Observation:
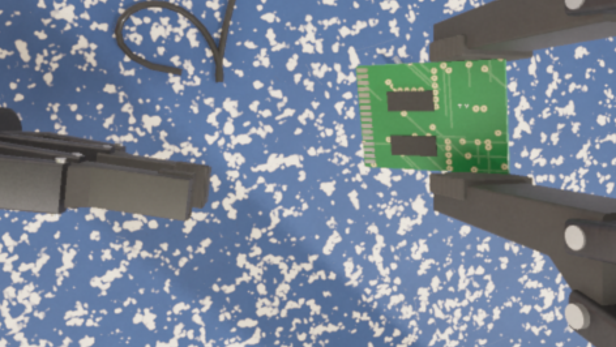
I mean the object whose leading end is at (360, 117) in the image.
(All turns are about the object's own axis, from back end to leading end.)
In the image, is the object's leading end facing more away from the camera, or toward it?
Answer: away
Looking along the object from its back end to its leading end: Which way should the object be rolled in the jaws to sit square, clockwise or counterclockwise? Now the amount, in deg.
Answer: 13° clockwise
